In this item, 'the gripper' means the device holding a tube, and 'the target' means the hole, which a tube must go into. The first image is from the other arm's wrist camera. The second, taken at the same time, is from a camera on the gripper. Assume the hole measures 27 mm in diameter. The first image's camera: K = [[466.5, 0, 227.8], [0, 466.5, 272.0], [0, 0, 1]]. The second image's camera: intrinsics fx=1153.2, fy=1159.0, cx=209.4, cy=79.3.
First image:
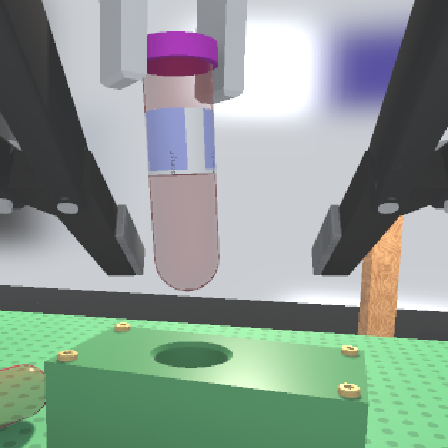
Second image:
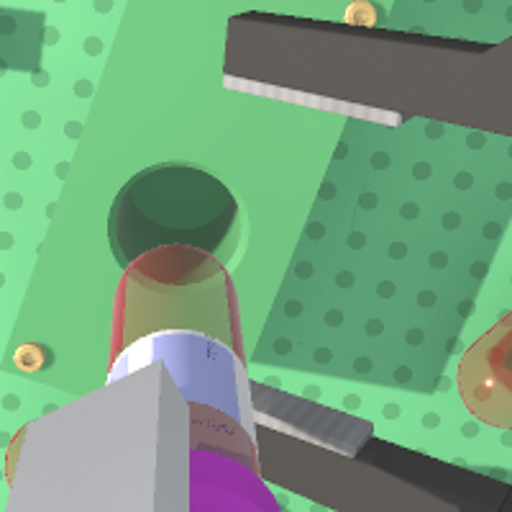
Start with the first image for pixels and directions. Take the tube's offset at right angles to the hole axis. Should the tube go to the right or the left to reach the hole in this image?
The right
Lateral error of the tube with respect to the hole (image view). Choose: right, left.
Left
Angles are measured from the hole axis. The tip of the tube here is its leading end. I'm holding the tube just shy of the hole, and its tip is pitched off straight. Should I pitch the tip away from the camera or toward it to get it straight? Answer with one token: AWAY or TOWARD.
TOWARD
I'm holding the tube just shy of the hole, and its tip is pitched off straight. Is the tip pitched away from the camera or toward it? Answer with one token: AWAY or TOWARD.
AWAY
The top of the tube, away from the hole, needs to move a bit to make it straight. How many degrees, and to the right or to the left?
4° to the right
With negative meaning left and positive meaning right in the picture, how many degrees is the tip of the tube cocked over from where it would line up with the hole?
4°
